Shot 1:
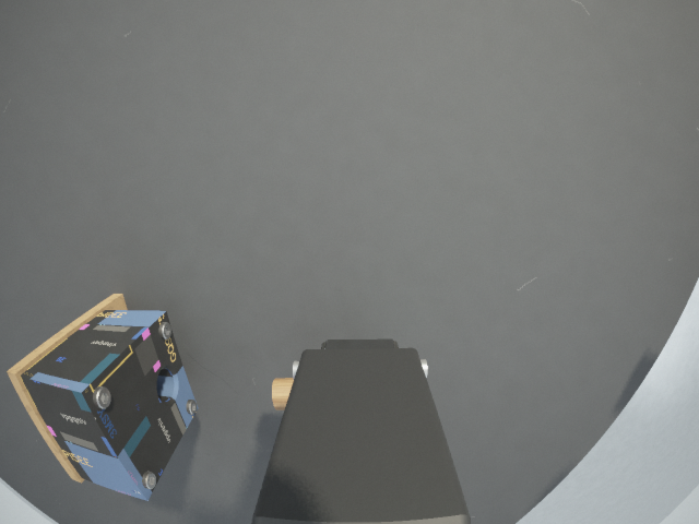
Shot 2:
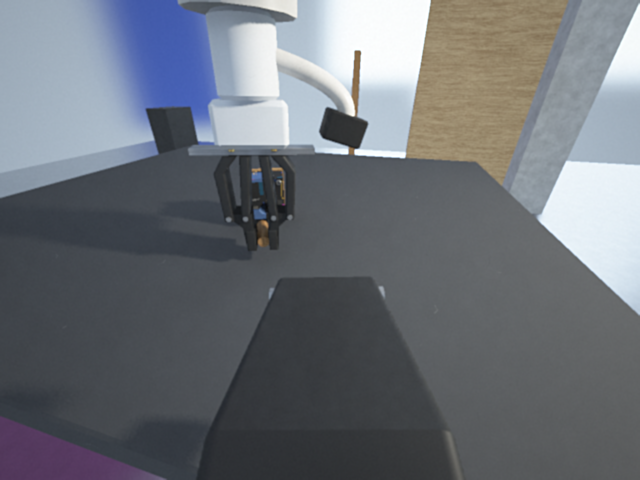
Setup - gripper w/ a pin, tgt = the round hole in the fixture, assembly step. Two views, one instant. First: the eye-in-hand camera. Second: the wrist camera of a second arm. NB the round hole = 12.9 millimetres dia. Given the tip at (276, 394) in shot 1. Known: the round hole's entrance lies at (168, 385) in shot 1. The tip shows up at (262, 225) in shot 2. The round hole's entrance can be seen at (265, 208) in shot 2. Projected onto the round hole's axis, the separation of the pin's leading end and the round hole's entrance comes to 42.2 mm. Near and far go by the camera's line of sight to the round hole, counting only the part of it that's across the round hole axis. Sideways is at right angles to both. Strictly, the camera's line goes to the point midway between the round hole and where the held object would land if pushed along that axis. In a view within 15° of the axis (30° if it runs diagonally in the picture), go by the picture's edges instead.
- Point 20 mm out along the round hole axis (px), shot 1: (214, 389)
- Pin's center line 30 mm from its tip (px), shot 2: (263, 238)
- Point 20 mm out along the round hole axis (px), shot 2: (264, 215)
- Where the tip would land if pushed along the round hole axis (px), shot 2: (263, 210)
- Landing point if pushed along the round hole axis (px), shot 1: (172, 387)

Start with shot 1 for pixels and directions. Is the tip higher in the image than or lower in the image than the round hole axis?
Lower

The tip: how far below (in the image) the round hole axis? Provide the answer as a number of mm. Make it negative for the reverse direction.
0.6

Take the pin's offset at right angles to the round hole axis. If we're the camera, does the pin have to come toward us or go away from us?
toward us
